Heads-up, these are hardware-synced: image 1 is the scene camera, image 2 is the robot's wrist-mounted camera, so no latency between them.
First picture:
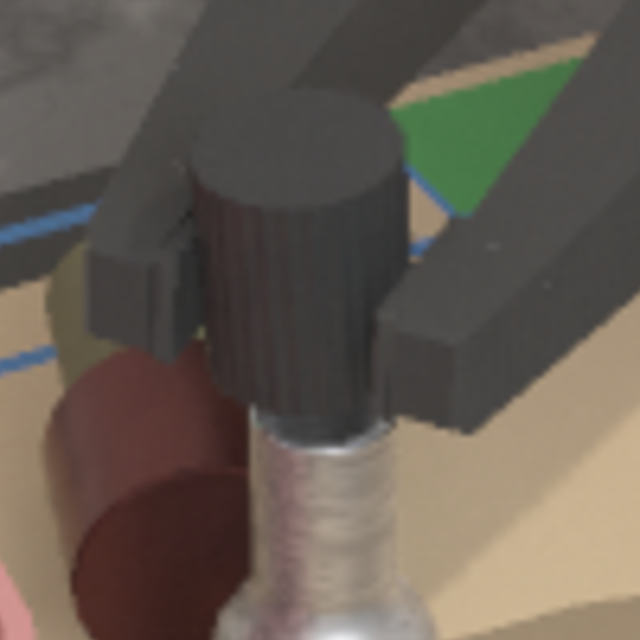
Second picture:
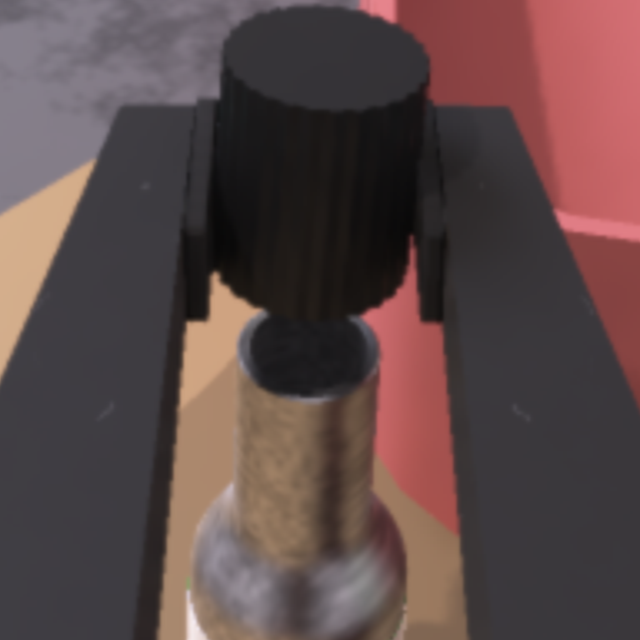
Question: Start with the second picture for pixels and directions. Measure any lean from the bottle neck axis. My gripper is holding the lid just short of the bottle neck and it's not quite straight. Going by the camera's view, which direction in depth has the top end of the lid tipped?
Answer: Away from the camera
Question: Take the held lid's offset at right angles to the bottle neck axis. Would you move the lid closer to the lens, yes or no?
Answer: Yes
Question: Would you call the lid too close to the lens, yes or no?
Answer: No
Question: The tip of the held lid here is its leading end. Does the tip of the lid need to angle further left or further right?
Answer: Further right
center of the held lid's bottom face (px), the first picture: [312, 355]
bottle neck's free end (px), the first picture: [324, 407]
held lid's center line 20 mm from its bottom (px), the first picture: [297, 150]
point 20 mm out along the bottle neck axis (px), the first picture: [322, 203]
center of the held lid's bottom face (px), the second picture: [308, 256]
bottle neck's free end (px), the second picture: [308, 346]
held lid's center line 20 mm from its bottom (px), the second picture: [326, 57]
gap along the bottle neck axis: 7 mm
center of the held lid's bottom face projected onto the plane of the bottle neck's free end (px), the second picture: [305, 321]
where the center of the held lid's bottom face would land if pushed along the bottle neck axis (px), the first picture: [313, 428]
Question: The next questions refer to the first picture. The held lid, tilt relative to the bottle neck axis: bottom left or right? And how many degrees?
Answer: right, 3°
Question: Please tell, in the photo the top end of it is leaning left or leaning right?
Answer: left
